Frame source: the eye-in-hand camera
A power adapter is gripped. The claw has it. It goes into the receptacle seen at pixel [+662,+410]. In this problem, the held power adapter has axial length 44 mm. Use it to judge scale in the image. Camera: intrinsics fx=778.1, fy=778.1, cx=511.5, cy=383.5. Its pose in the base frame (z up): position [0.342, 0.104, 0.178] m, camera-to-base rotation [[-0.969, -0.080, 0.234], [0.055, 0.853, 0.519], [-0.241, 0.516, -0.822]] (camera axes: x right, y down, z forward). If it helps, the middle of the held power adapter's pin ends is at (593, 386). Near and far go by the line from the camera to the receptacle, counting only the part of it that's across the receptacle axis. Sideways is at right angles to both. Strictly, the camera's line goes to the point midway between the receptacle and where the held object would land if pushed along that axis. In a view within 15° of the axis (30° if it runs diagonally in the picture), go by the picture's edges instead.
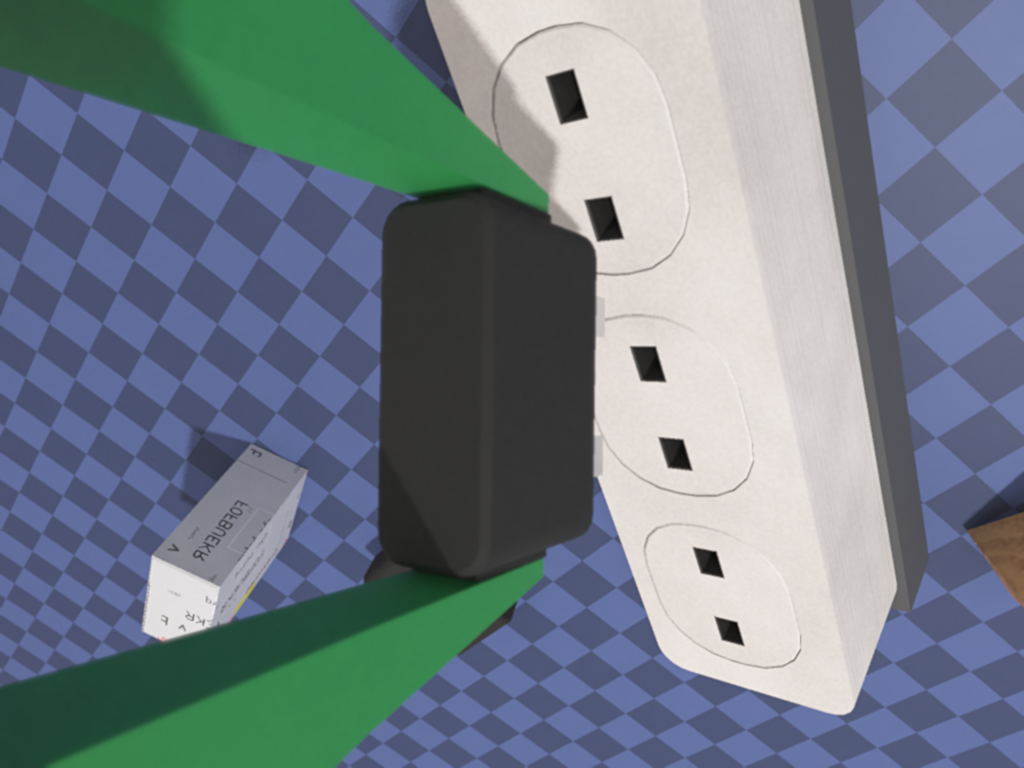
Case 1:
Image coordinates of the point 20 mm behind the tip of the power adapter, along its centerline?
(532, 385)
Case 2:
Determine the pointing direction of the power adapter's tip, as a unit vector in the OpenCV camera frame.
[0.52, 0.01, 0.85]
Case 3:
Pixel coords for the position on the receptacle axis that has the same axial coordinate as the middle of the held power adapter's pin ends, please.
(596, 493)
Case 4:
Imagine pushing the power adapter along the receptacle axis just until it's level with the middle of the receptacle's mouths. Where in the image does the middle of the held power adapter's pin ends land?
(666, 306)
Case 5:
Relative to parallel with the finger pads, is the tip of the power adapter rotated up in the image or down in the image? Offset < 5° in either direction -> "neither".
neither
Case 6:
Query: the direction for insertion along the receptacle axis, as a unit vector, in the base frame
[-0.36, -0.11, -0.93]
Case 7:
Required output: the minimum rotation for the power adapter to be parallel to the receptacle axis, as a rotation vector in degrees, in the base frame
[-33, 1, 13]
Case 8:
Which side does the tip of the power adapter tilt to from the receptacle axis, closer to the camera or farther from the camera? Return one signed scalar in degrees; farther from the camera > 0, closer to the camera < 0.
31.1
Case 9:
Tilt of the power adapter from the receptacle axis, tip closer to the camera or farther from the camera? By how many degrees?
31.1° farther
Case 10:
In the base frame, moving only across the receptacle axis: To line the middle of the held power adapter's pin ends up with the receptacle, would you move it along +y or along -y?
+y
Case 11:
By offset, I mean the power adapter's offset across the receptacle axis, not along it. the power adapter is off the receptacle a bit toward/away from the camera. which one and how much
toward, 21.6 mm
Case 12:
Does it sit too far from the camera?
No.
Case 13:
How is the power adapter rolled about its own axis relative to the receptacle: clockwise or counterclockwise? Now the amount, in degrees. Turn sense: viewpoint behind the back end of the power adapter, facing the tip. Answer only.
1.5° clockwise
